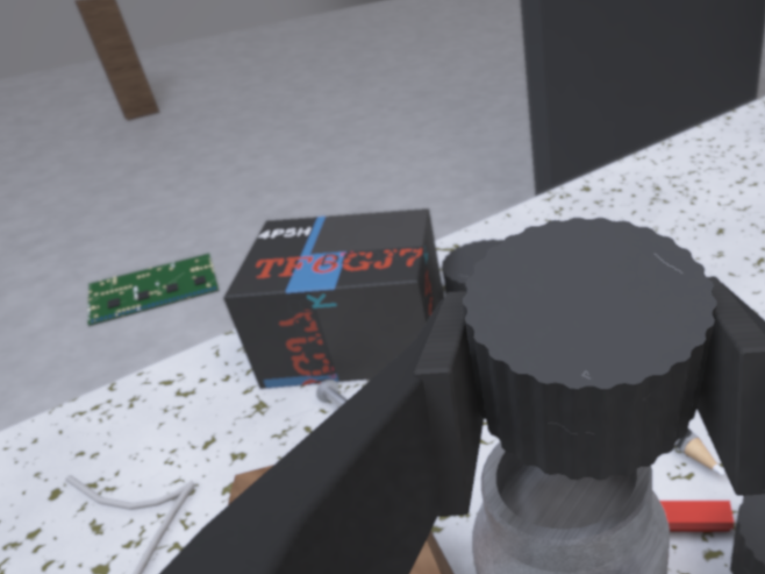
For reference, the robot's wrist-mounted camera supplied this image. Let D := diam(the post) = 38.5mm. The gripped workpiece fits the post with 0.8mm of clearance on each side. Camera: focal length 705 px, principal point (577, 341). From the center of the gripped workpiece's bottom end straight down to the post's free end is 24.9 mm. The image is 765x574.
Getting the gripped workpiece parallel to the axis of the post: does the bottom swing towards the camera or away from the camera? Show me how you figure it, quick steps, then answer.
Bottom at (587, 386)
20 mm back along its center line: (589, 314)
If it were straight, that would be at (584, 303)
The difference has a component of 9.9 px towards the camera
At about 3.1 px/mm, that's 9.9 / 3.1 = 3.2 mm
Its upper end leans asin(3.2 / 20) = 9° that way, so its bottom points away from the camera
Answer: Towards
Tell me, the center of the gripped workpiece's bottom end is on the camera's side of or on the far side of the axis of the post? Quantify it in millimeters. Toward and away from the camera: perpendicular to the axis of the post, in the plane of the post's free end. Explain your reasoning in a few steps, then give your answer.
Bottom at (587, 386), post at (566, 471)
Gap along the axis ≈ 24.9 mm
Pushed straight on, it lands at (590, 471)
Its miss has a component of 1.1 px towards the camera
Scale that way ≈ 3.36 px/mm
Offset = 1.1 / 3.36 = 0.3 mm
Answer: Camera's side, 0.3 mm
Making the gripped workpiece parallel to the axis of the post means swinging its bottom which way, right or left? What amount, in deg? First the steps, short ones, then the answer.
Bottom at (587, 386)
20 mm back along its center line: (589, 314)
If it were straight, that would be at (584, 303)
The difference has a component of 3.6 px right
At about 5.47 px/mm, that's 3.6 / 5.47 = 0.7 mm
Its upper end leans asin(0.7 / 20) = 2° that way, so its bottom points left
Answer: Right, 2 degrees
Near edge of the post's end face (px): (568, 539)
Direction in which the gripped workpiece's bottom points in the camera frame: [0.00, 0.69, 0.72]
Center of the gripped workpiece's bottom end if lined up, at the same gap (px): (560, 386)
